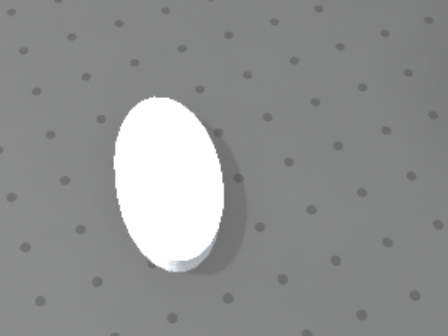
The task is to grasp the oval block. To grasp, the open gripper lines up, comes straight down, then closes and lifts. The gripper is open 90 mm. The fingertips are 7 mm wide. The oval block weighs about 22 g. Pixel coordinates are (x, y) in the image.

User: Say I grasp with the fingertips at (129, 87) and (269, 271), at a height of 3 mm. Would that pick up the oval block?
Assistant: No.
